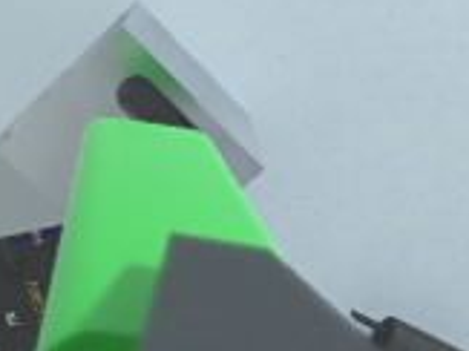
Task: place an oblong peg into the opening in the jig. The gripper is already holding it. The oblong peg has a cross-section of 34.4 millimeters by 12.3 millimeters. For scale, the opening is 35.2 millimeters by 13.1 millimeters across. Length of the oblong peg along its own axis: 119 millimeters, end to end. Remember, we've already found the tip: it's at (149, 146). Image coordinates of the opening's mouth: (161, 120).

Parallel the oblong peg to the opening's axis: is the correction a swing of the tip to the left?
no
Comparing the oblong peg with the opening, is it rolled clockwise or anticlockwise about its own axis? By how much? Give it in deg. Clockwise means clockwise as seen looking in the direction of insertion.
anticlockwise, 36 deg
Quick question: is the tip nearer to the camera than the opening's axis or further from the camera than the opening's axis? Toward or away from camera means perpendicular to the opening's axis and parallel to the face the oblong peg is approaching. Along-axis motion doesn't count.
nearer
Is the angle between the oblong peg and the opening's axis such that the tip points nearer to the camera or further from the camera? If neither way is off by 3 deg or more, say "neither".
further
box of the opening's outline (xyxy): [115, 75, 207, 164]
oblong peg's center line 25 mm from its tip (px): (153, 170)
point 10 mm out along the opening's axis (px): (160, 130)
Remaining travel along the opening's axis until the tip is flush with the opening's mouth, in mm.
Can't tell exactly from this far: about 19 to 43 mm. A closer look would help.
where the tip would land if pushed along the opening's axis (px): (156, 107)
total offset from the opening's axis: 5 mm
